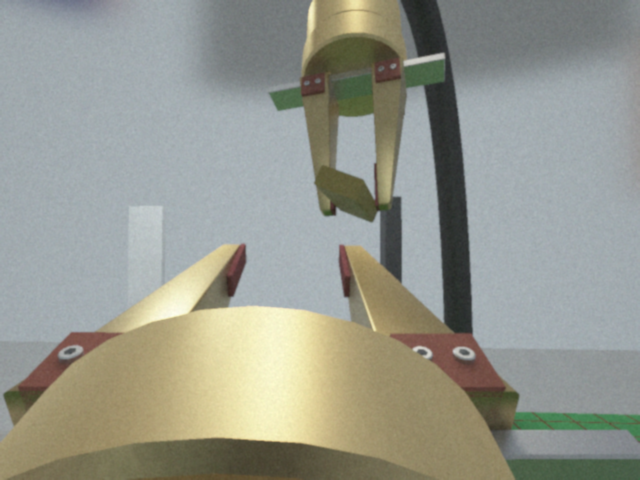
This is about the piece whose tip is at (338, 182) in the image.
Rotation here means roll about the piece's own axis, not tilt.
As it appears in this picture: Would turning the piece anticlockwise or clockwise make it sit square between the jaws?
Anticlockwise

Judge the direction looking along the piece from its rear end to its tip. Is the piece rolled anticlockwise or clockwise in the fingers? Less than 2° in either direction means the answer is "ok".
Anticlockwise

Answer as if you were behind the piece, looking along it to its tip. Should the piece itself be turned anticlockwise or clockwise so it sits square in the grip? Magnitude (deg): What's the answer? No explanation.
27° clockwise
